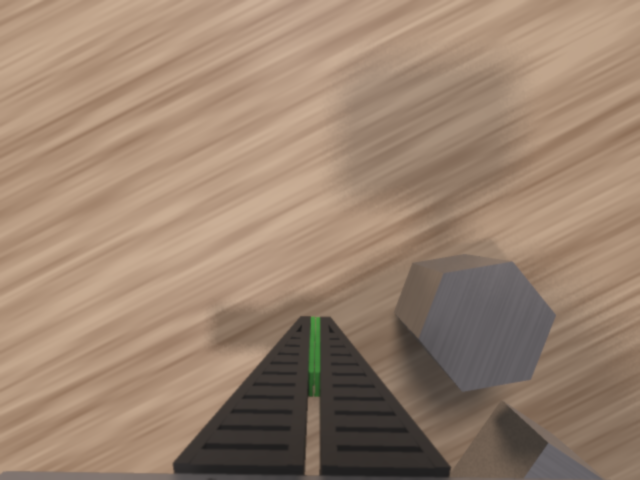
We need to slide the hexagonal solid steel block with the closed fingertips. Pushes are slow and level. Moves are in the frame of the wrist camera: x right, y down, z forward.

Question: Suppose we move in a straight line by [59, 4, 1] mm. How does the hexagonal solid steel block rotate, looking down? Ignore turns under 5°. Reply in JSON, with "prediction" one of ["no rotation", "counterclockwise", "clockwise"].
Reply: {"prediction": "counterclockwise"}

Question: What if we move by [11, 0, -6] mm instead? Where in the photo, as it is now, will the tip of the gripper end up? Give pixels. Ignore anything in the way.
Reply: [346, 331]

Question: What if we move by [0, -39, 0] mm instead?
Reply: [315, 225]

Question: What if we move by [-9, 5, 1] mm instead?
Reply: [291, 339]
